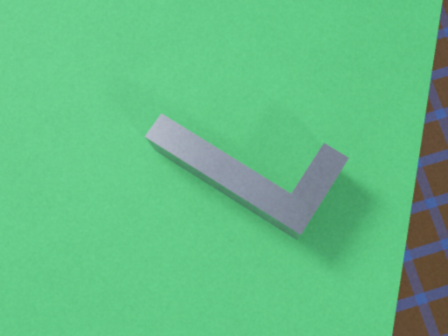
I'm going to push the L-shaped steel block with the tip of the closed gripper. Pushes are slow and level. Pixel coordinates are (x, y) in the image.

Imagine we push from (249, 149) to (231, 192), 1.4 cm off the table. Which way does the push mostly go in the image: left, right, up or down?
down

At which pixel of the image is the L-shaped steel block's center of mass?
(252, 179)

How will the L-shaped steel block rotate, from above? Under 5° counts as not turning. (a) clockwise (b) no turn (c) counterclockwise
c
